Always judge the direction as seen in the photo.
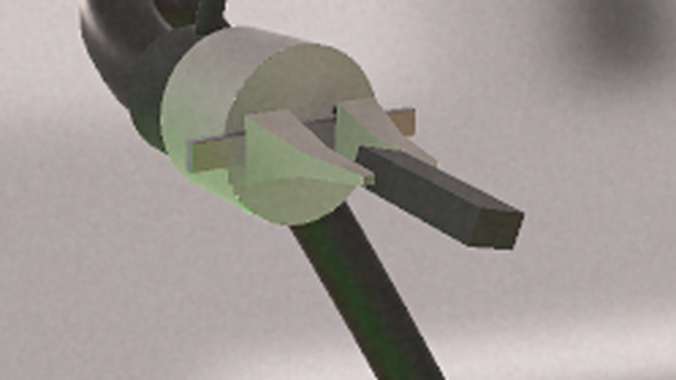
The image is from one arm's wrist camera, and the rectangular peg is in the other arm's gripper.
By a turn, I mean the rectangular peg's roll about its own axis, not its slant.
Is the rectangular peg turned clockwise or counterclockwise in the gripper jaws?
Clockwise
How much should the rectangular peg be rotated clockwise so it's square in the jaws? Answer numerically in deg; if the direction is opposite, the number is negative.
-15
